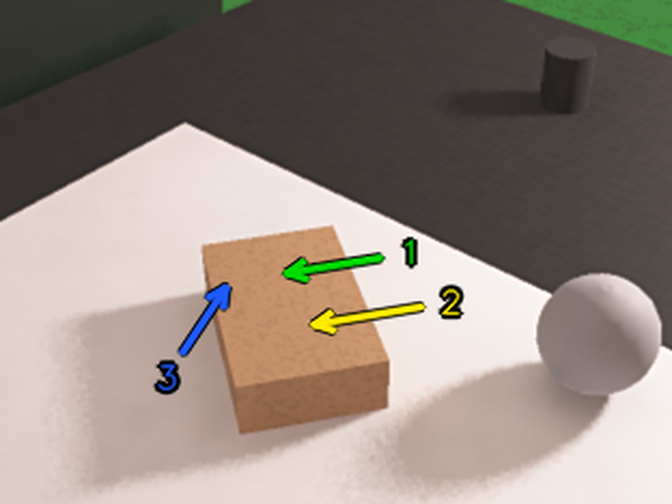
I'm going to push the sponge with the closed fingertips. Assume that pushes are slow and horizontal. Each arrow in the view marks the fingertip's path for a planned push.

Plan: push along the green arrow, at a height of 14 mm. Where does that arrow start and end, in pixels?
From (380, 258) to (287, 273)

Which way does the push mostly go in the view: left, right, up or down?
left

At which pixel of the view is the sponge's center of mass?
(289, 322)

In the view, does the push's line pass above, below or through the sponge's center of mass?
Above it

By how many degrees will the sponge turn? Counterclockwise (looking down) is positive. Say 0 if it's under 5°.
31
